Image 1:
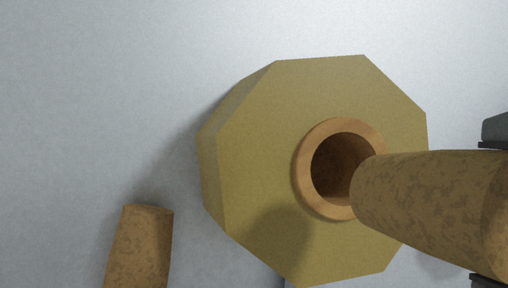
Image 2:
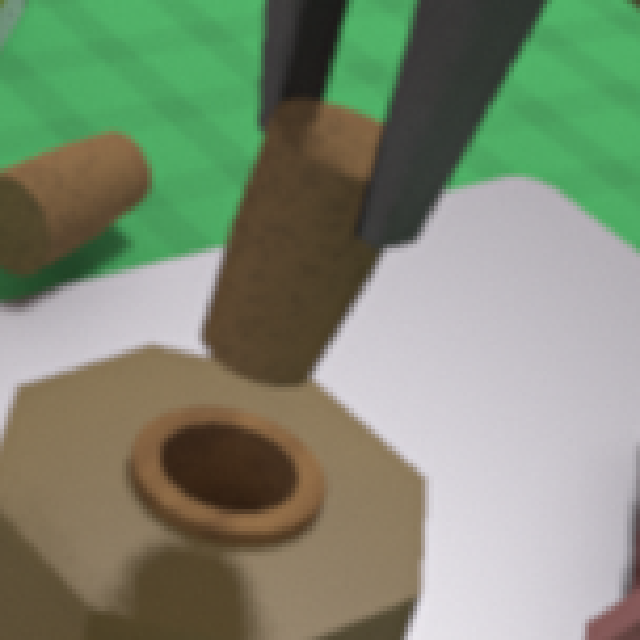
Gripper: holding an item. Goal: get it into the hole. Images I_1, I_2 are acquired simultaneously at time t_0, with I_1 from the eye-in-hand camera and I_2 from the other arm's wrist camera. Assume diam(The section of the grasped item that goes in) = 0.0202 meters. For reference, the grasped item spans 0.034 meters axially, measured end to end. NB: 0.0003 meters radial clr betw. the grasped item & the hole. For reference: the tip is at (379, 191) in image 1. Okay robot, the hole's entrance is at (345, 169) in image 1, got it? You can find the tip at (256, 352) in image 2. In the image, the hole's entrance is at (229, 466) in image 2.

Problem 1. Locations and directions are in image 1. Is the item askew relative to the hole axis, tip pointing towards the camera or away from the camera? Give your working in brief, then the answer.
Tip at (379, 191)
30 mm back along its center line: (501, 213)
If it were straight, that would be at (475, 214)
The difference has a component of 28.3 px away from the camera
At about 5.13 px/mm, that's 28.3 / 5.13 = 5.5 mm
Its tail end leans asin(5.5 / 30) = 11° that way, so its tip points towards the camera
Answer: Towards
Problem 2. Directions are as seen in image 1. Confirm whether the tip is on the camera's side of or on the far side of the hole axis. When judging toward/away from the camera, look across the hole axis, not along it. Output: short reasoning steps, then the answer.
Image 1: tip at (379, 191), hole at (345, 169)
Image 2: tip at (256, 352), hole at (229, 466)
Let g be the gap along the axis, d the offset away from image 1's camera, and s the offset downward in image 1
s ≈ 3.7 mm
In image 1 it looks 8.3 mm out along the axis: 0.43 g + 0.9 d - 0.03 s = 8.3
In image 2 it looks 16.4 mm out along the axis: 0.79 g + 0.31 d - 0.54 s = 16.4
Solving: g = 24.1 mm, d = -2.2 mm
Answer: Camera's side
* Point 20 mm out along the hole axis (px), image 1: (382, 175)
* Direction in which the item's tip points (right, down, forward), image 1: [-0.43, -0.03, 0.90]
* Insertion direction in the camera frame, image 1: [-0.25, -0.03, 0.97]
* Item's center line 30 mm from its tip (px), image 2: (336, 169)
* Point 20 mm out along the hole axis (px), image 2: (256, 359)
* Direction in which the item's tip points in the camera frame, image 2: [-0.28, 0.82, 0.50]
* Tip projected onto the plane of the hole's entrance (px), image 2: (222, 484)
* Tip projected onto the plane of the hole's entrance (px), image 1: (334, 180)
